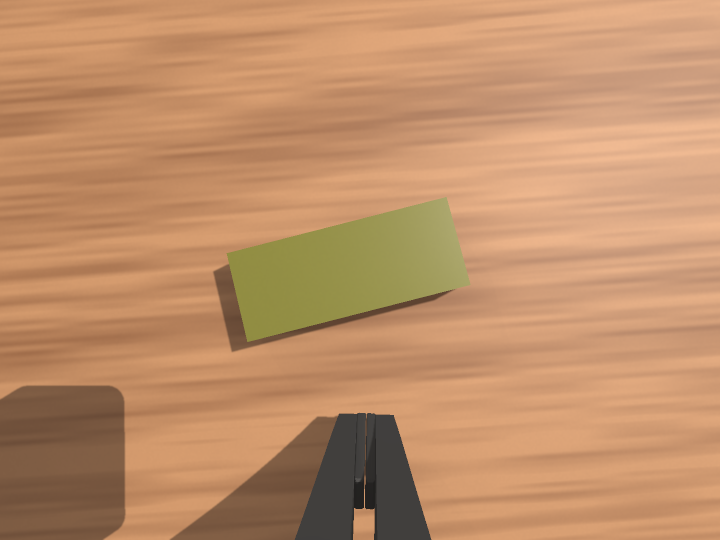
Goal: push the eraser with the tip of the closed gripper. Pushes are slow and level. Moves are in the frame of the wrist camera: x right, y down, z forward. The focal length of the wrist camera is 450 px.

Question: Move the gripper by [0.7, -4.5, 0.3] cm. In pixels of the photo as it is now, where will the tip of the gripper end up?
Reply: [393, 239]

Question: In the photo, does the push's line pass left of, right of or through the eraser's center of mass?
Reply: Right of it

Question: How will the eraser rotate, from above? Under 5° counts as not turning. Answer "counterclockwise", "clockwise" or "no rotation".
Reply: counterclockwise

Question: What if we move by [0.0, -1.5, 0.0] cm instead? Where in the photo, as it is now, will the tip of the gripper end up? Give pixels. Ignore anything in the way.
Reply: [366, 363]

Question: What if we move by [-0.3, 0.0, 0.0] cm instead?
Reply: [352, 425]

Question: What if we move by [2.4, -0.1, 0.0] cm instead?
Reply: [464, 423]
